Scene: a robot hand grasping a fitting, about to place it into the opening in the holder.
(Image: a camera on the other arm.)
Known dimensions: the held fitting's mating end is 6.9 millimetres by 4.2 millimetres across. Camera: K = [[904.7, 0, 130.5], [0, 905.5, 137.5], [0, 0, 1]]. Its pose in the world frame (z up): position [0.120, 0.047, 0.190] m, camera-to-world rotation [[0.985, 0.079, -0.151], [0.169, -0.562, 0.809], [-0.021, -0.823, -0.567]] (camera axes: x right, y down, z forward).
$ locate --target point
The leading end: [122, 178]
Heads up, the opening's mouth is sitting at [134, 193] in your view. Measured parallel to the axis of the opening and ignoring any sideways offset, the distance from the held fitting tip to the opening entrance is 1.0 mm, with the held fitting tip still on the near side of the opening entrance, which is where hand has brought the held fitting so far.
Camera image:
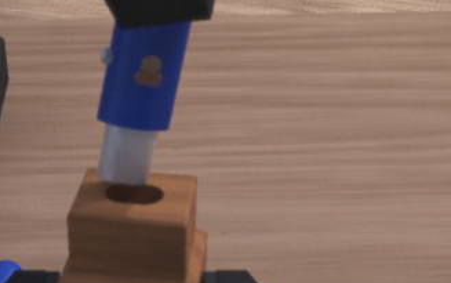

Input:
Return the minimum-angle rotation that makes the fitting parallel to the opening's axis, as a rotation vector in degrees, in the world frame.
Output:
[13, -10, 1]

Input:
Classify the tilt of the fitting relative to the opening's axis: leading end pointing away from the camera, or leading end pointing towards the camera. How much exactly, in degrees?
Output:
Towards, 11 deg

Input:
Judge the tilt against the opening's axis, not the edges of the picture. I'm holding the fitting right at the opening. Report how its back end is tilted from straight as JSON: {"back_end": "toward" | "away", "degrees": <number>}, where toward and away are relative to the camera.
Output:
{"back_end": "away", "degrees": 11}

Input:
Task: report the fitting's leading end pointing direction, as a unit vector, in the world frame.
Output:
[-0.16, -0.33, -0.93]

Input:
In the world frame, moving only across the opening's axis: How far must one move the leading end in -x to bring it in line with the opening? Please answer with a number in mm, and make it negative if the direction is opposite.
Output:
-2

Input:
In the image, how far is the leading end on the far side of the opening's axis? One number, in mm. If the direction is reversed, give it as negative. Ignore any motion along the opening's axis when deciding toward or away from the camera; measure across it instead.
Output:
2

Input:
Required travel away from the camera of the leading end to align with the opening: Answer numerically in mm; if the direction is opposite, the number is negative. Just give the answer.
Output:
-2

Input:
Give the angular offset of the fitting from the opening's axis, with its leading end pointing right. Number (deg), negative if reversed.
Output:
-12

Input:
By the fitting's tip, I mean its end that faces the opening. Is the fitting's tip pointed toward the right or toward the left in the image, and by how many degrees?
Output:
Toward the left, 12°

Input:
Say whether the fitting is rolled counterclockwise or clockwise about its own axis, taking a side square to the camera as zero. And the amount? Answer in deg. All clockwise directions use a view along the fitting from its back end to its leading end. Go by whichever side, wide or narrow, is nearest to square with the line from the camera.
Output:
Counterclockwise, 16 deg

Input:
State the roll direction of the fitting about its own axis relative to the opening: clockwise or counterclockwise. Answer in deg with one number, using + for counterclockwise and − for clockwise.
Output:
21

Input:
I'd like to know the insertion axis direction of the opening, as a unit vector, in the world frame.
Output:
[0.01, -0.11, -0.99]

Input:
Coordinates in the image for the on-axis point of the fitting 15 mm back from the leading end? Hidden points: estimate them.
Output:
[143, 69]

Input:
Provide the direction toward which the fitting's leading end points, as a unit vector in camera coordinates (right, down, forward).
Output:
[-0.19, 0.94, 0.29]

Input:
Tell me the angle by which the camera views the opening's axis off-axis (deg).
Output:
58 deg

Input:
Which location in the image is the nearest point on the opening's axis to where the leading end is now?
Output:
[134, 187]

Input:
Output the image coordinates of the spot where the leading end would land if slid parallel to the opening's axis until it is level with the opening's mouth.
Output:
[122, 184]

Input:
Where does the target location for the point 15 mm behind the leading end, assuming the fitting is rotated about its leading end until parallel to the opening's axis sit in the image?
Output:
[119, 74]
